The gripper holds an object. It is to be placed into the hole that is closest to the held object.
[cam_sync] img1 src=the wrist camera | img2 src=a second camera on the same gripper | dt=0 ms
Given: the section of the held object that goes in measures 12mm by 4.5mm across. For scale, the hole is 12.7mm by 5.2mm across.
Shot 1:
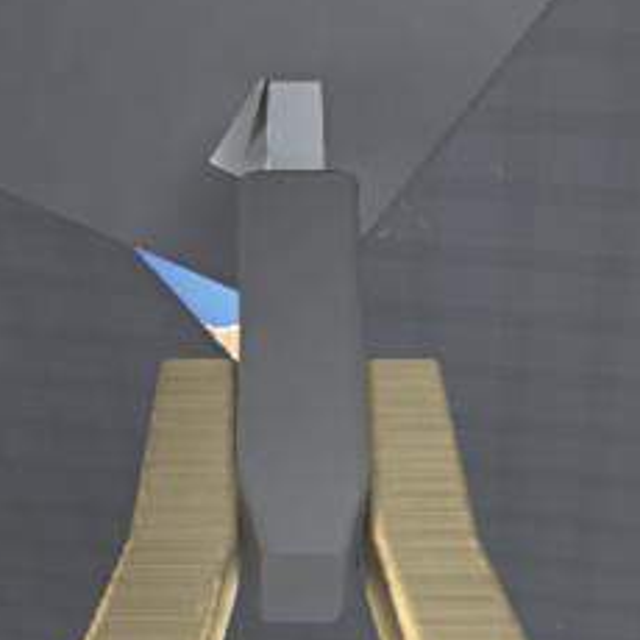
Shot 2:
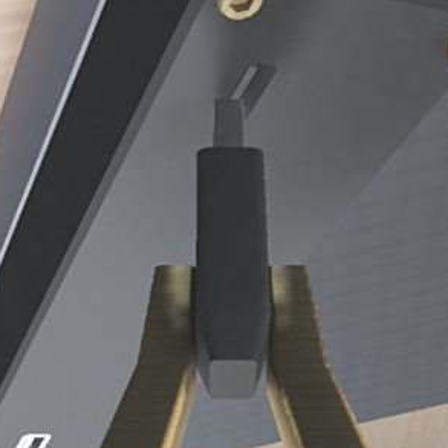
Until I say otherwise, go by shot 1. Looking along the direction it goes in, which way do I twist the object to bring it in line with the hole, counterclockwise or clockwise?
Twist it 23° clockwise.
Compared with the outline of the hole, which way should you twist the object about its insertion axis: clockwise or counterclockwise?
Twist it clockwise.
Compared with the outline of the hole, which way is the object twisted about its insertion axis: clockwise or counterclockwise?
It's twisted counterclockwise.
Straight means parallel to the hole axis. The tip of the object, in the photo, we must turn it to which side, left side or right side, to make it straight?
right
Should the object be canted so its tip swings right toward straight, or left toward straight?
Right
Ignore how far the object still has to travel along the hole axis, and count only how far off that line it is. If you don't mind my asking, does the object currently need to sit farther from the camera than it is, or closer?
farther
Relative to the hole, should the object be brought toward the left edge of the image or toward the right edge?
It should be brought toward the left edge.
